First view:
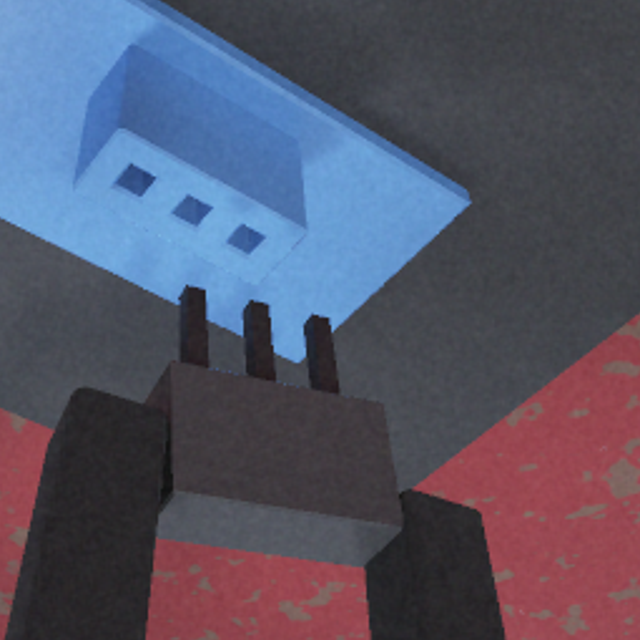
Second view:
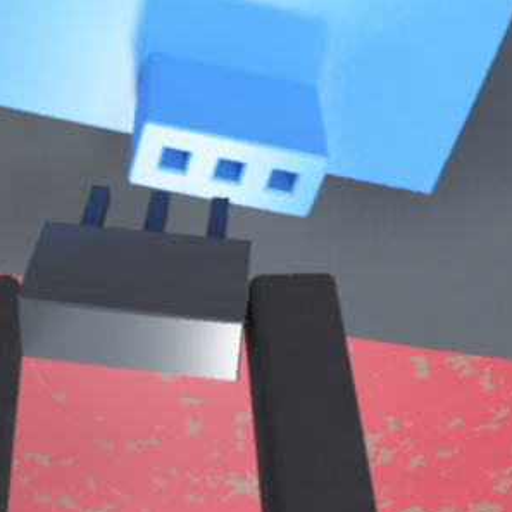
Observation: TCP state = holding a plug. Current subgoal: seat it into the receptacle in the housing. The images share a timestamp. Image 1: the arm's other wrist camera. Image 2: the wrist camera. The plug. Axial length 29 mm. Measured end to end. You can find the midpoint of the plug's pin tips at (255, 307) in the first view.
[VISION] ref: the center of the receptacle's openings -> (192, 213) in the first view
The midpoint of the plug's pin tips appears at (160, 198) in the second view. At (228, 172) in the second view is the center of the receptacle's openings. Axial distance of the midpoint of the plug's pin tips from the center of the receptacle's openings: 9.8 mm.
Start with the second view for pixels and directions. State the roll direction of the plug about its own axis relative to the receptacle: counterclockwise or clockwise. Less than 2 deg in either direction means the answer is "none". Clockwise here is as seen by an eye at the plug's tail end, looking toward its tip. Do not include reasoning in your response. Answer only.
counterclockwise
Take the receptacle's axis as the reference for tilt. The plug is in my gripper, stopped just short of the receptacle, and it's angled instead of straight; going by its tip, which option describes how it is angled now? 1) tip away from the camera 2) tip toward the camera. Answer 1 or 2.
1
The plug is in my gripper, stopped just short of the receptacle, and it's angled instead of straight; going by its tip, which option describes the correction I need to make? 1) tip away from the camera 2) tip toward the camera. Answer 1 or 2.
2
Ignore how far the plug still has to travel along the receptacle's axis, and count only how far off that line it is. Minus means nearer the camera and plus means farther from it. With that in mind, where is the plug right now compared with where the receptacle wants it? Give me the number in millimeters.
-3.0 mm
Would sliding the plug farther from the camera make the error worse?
No
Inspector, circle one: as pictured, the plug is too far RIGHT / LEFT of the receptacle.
Left
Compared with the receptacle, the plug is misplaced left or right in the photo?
Left
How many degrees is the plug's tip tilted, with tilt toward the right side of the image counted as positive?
5°
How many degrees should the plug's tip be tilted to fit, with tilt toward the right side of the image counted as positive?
-5°
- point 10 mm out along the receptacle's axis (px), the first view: (189, 269)
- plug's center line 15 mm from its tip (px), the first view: (264, 417)
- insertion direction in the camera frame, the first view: [-0.03, -0.63, 0.78]
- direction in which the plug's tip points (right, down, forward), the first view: [-0.07, -0.72, 0.69]
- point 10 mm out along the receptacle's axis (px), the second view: (229, 217)
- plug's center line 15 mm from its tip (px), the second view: (145, 267)
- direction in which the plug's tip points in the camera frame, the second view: [0.15, -0.43, 0.89]
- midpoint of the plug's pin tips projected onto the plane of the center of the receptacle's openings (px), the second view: (163, 154)
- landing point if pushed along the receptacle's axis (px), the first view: (254, 251)
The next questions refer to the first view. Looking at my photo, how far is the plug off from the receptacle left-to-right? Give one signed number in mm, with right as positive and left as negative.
+7.6 mm
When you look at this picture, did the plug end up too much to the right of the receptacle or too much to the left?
right
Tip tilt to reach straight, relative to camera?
7° away from the camera.
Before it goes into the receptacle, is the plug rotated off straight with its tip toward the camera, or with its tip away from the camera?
It's rotated with its tip toward the camera.
